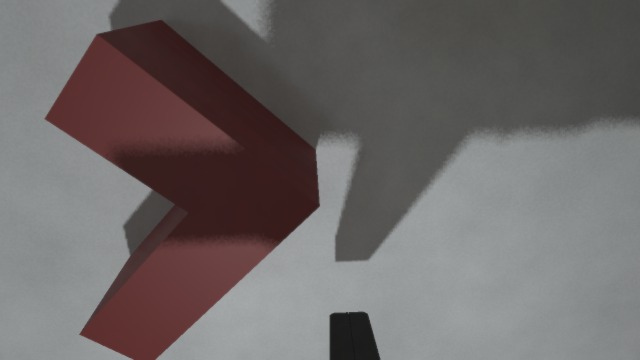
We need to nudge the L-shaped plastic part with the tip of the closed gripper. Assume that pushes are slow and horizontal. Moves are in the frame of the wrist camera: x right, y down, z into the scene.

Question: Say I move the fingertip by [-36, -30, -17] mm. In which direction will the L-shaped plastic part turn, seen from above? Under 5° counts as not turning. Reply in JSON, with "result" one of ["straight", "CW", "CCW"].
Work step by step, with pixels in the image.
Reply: The push goes from [347, 321] to [214, 232].
In the image, it goes mostly left.
The center of mass is at [196, 202]. Projected to the push's height, it's at [189, 216].
The push's line passes through the center of mass.
Pushing left, through the center of mass, slides it with almost no turn.
Answer: {"result": "straight"}
